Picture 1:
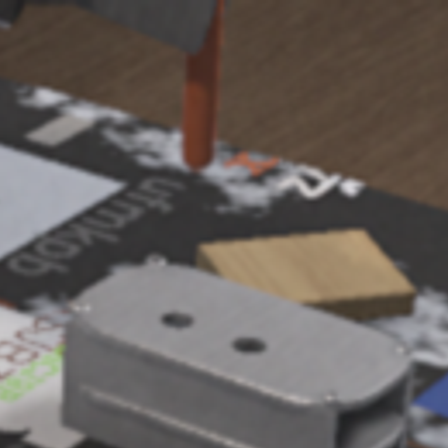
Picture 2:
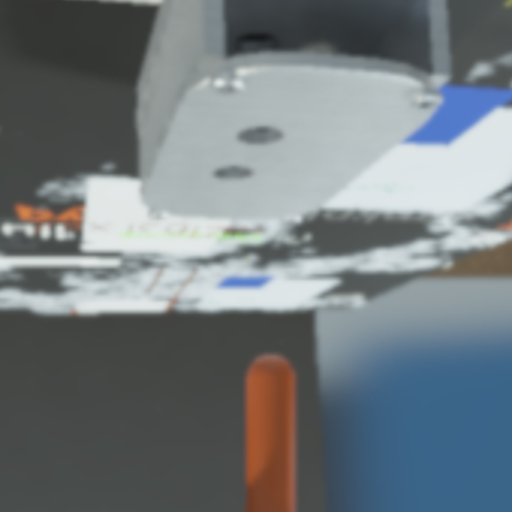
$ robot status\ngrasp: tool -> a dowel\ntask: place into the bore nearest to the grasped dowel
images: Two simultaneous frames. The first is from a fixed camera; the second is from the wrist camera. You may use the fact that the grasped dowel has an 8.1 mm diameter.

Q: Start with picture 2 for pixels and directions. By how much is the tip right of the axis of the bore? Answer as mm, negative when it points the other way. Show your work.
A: Tip at [270, 355], bore at [260, 136]
Gap along the axis ≈ 38.5 mm
Pushed straight in, it lands at [260, 141]
Its miss has a component of 0.7 px right
Scale that way ≈ 5.65 px/mm
Offset = 0.7 / 5.65 = 0.1 mm
=> +0.1

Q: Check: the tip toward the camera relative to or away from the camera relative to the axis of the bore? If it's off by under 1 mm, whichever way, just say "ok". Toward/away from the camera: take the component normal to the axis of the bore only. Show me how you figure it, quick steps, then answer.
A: Picture 2: tip at [270, 355], bore at [260, 136]
Picture 1: tip at [197, 169], bore at [177, 320]
Let g be the gap along the axis, d the offset away from picture 2's camera, and s the offset to the right in picture 2
s ≈ 0.1 mm
In picture 2 it looks 37.0 mm out along the axis: 0.94 g + 0.35 d = 37.0
In picture 1 it looks 2.5 mm across the axis (right is positive): 0.96 d + 0.28 s = 2.5
Solving: g = 38.4 mm, d = 2.6 mm
=> Away
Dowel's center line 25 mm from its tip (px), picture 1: [202, 66]
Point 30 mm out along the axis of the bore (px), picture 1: [184, 202]
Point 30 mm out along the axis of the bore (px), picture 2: [267, 305]
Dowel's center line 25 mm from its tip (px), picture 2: [269, 500]
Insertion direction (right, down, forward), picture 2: [-0.05, -1.00, 0.08]
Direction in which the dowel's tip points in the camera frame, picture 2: [0.01, -1.00, 0.08]
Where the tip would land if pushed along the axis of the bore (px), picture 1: [187, 322]

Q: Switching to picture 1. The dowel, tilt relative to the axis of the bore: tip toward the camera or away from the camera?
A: Away

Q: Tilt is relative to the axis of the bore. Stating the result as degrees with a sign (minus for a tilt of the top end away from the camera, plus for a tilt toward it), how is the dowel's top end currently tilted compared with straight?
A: +3°
